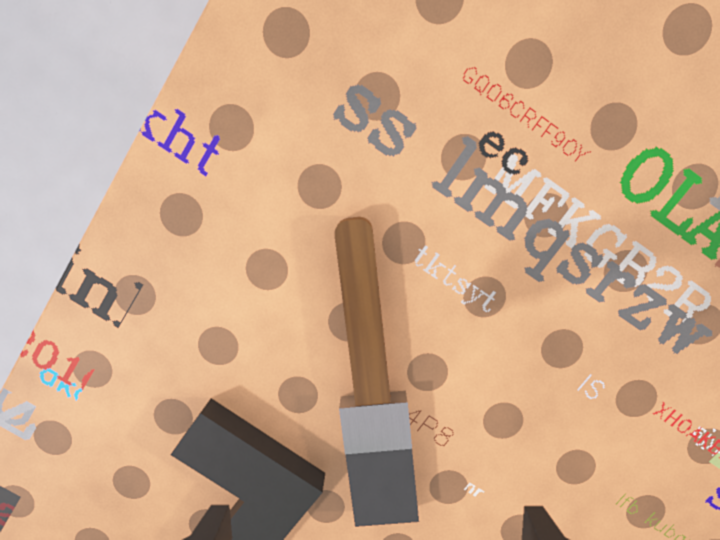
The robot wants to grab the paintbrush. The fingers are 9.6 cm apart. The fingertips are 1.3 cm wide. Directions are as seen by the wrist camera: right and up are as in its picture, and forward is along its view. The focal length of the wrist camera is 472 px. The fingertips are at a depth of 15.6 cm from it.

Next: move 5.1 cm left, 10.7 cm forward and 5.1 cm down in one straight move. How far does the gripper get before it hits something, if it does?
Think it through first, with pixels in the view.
Path of the gripper's tip: [375, 522] to [276, 511]
Height above the table: 9.7 cm to 0.5 cm
After 12.0 cm, a finger hits the paintbrush at [382, 522].
Answer: About 12.0 cm

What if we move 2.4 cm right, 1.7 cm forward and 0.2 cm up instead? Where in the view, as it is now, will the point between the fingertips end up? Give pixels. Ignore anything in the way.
[440, 493]

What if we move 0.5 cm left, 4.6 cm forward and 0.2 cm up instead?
[360, 459]

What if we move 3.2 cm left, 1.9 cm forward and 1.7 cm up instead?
[287, 449]

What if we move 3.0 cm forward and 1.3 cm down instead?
[373, 514]

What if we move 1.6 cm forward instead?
[374, 498]

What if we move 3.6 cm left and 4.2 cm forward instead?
[286, 468]
